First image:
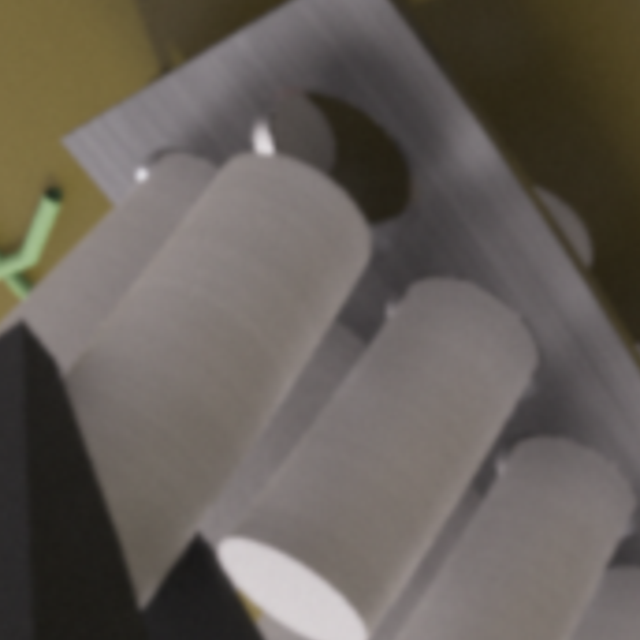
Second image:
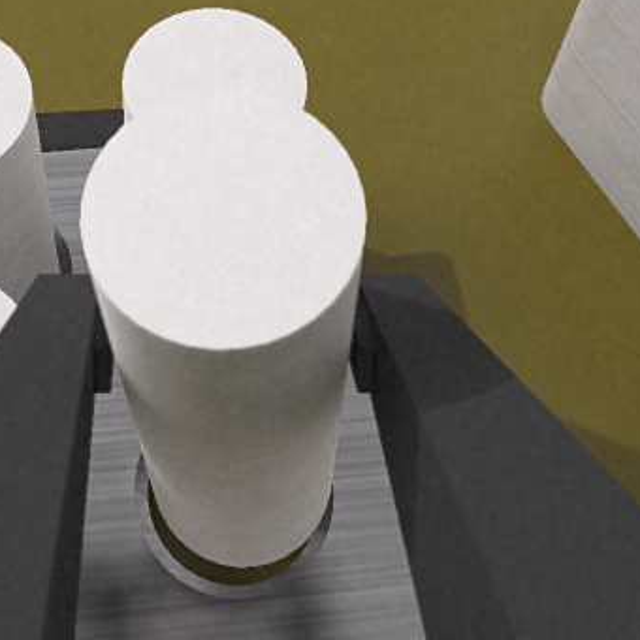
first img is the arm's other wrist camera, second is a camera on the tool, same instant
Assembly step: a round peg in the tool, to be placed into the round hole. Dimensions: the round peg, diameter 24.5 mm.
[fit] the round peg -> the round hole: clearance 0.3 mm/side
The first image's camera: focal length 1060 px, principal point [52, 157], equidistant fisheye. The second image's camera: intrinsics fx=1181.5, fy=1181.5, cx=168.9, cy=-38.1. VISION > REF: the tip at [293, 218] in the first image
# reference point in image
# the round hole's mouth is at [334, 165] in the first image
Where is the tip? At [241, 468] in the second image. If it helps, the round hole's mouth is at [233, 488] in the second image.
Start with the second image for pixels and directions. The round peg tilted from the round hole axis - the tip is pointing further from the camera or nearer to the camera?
further
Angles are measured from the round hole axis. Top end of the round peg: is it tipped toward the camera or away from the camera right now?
toward
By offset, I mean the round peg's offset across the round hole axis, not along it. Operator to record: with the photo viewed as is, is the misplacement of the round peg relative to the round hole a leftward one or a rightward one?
Rightward
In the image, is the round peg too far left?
No
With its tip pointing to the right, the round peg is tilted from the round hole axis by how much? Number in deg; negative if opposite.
3.5
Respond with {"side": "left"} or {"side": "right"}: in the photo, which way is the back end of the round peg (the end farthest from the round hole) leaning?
{"side": "left"}
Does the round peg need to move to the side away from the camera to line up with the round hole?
Yes
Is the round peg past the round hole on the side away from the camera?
No
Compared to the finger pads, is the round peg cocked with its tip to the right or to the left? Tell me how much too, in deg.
4.0° right
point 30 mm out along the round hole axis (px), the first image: [221, 302]
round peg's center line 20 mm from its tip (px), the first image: [222, 321]
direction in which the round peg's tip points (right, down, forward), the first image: [0.58, -0.65, 0.49]
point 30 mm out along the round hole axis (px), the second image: [243, 412]
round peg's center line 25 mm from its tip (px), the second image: [236, 407]
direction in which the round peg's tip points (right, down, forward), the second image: [0.07, 0.63, 0.78]
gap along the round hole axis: 13.1 mm
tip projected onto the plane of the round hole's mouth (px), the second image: [237, 498]
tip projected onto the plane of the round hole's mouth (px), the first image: [339, 162]
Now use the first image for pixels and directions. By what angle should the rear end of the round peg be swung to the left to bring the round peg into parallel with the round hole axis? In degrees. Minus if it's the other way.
4.6
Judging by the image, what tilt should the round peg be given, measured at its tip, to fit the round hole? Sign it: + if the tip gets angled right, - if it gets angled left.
4.6°
